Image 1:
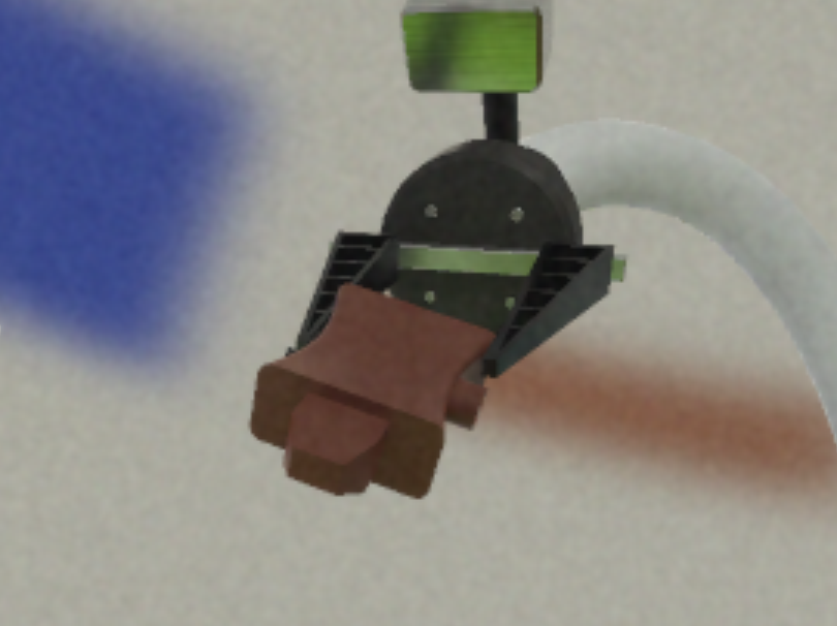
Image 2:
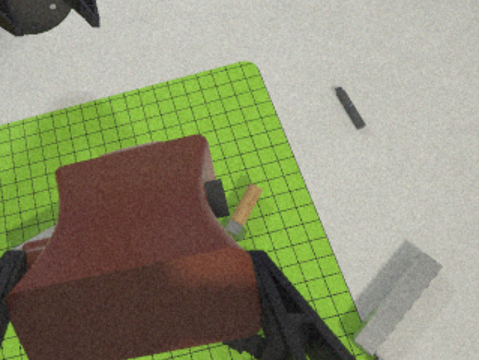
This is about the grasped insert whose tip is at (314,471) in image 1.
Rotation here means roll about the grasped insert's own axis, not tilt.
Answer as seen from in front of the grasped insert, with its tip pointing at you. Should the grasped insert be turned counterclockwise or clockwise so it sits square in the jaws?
Counterclockwise
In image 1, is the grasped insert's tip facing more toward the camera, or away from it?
Toward
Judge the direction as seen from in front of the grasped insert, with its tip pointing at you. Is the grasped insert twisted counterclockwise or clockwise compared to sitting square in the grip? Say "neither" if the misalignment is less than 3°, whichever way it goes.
Clockwise
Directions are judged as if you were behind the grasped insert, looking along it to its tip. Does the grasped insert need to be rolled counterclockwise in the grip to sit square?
No
